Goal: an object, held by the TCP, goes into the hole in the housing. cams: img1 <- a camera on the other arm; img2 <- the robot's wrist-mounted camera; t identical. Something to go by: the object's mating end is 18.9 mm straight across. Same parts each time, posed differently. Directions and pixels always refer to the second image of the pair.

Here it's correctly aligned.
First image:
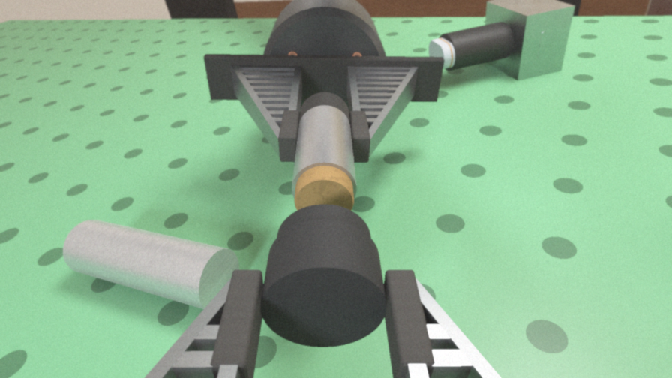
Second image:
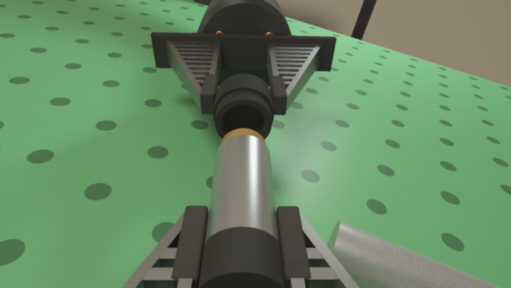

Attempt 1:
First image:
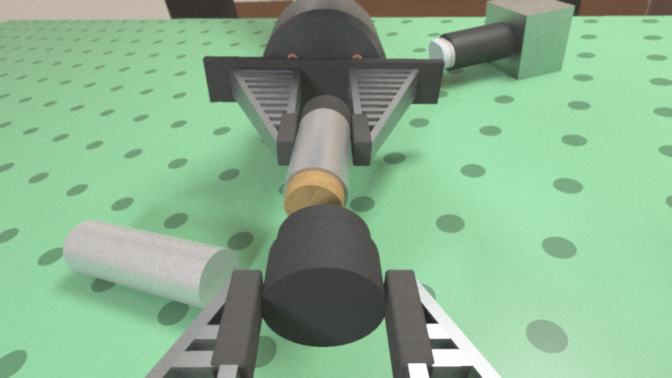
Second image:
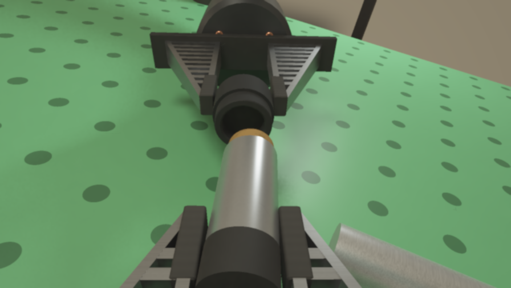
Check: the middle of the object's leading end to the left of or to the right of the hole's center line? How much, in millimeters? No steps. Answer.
3.3 mm right
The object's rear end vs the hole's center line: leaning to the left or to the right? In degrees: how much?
3.8 degrees left
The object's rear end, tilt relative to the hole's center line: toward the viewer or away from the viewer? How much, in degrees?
0.3 degrees toward
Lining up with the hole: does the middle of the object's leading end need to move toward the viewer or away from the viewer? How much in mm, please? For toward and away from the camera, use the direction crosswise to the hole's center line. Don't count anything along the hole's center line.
0.7 mm toward
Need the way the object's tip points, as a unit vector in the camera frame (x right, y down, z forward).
[0.04, -0.59, 0.81]
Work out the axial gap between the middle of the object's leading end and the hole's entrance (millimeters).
15.1

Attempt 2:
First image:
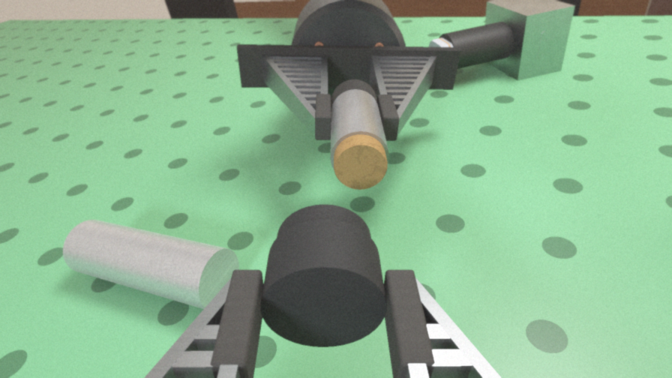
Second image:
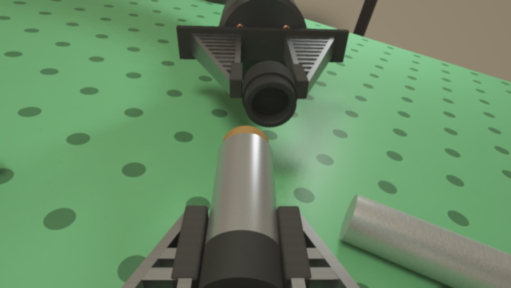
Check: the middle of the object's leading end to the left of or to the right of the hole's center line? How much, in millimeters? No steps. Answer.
12.5 mm left
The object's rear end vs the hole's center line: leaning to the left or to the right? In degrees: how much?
1.4 degrees left
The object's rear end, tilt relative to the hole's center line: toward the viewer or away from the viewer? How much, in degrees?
2.5 degrees away
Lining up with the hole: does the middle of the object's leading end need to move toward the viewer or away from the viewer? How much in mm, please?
2.8 mm away
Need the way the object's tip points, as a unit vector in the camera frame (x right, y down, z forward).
[0.00, -0.63, 0.78]
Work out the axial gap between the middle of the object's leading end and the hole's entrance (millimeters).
35.2

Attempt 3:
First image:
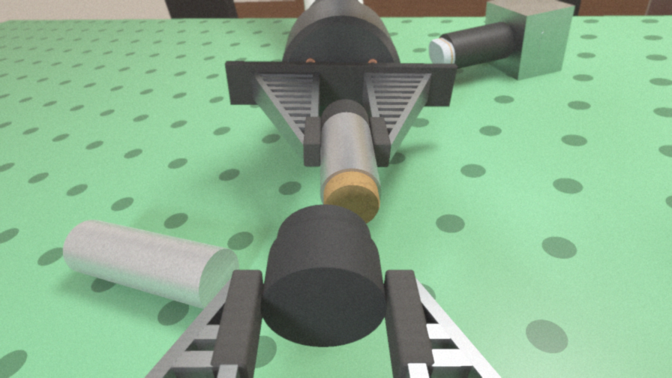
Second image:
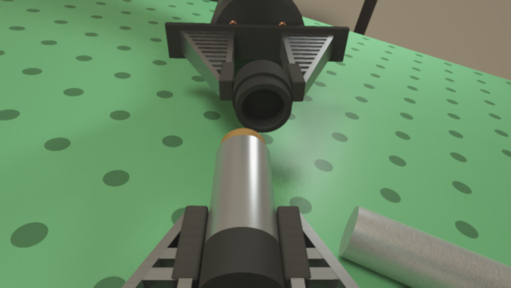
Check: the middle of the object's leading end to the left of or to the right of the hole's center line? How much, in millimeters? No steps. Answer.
9.5 mm left
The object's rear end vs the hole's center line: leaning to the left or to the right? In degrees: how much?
0.0 degrees
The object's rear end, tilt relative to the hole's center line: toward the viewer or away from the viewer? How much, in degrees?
0.0 degrees
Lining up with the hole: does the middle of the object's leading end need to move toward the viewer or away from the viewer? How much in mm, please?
4.6 mm toward
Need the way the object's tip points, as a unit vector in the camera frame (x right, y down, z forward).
[-0.02, -0.60, 0.80]
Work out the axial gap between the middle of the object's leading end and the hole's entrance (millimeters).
21.8

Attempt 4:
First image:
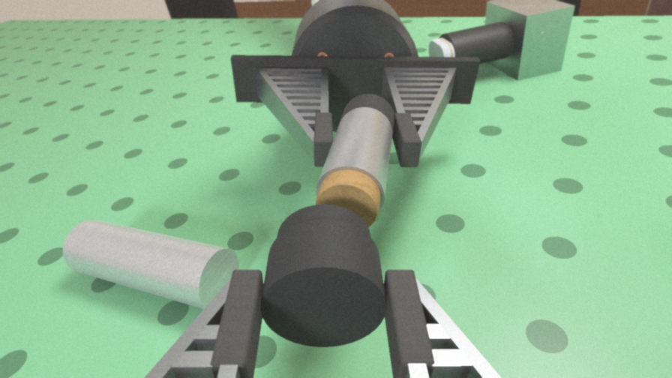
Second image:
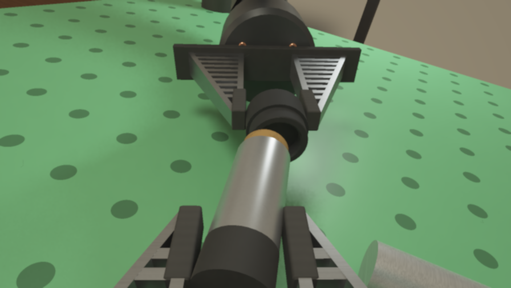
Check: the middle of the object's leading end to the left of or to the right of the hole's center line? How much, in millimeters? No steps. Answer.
5.8 mm left
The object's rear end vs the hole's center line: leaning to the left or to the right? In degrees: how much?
10.8 degrees left
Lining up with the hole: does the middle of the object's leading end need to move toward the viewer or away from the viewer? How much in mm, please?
4.6 mm away
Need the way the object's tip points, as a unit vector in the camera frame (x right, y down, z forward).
[0.17, -0.58, 0.80]
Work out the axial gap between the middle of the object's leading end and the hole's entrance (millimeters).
9.2

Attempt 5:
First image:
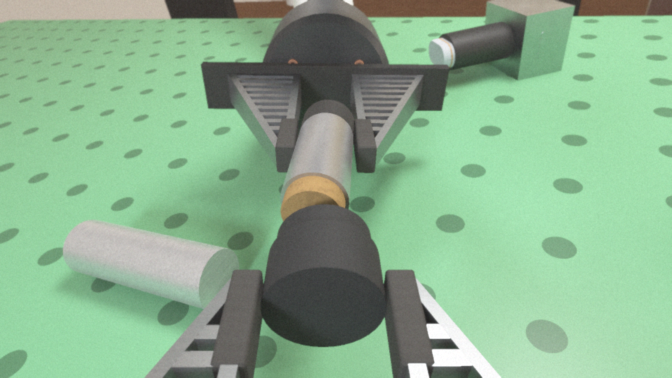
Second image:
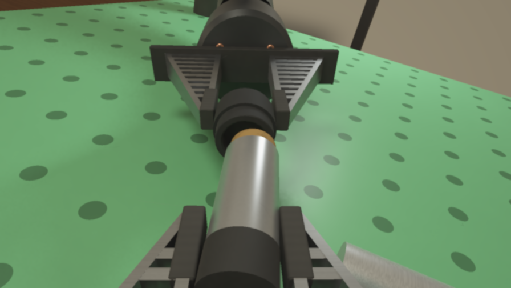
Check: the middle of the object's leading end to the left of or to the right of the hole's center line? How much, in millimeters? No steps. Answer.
3.6 mm right
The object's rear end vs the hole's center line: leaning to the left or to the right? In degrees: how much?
4.9 degrees left
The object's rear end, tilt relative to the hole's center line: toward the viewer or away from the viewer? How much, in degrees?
1.5 degrees away
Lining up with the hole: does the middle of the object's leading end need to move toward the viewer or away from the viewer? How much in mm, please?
2.3 mm away
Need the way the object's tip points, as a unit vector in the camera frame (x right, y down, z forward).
[0.06, -0.59, 0.81]
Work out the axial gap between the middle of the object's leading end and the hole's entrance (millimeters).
7.7
